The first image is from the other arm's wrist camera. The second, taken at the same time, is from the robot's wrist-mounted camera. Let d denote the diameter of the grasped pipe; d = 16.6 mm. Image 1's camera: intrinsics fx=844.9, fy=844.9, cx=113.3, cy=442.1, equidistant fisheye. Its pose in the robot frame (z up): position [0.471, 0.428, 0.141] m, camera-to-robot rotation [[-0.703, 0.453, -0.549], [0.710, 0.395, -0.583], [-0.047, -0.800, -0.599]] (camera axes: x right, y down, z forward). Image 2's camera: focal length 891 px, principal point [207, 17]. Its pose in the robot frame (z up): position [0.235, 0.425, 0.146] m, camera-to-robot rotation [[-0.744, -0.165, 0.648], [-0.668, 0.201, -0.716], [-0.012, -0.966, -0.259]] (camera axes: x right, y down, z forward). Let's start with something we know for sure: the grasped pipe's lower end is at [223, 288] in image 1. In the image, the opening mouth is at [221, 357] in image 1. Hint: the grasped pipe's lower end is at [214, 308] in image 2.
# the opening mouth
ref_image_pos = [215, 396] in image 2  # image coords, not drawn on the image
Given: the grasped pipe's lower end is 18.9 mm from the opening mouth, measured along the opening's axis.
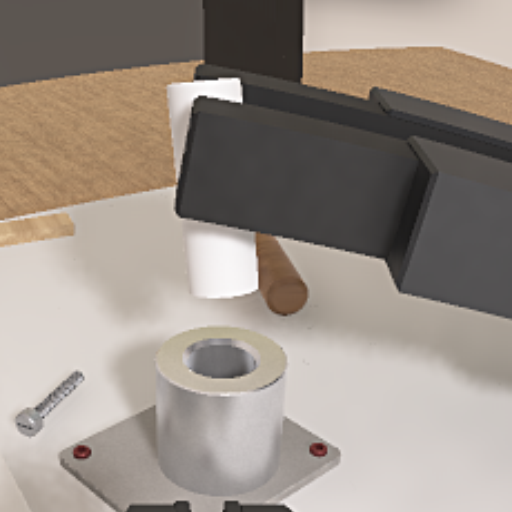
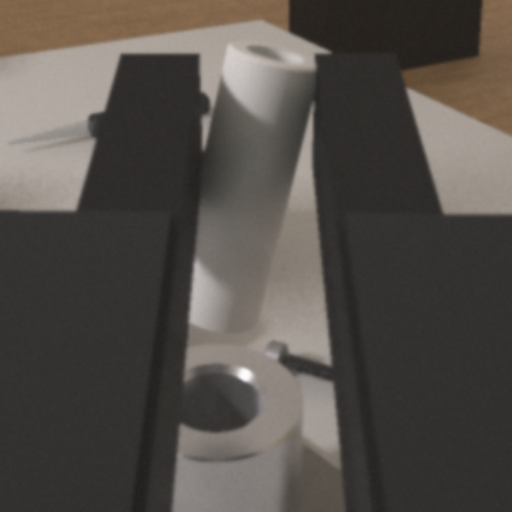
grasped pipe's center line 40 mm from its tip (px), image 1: [207, 118]
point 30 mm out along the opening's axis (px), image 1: [223, 245]
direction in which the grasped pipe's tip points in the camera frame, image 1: [0.12, 0.91, 0.40]
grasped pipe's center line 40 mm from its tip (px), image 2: [264, 100]
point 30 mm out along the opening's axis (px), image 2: [214, 253]
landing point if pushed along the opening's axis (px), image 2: [215, 396]
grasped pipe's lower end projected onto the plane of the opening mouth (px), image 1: [221, 357]
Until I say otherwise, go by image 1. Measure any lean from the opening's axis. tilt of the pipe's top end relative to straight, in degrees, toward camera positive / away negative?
-12.7°
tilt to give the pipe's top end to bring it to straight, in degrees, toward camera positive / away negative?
+12.7°
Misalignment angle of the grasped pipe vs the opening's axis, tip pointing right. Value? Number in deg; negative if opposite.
5.9
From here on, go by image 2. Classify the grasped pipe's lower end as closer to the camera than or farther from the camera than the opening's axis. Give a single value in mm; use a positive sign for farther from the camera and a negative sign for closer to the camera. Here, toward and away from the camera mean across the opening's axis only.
0
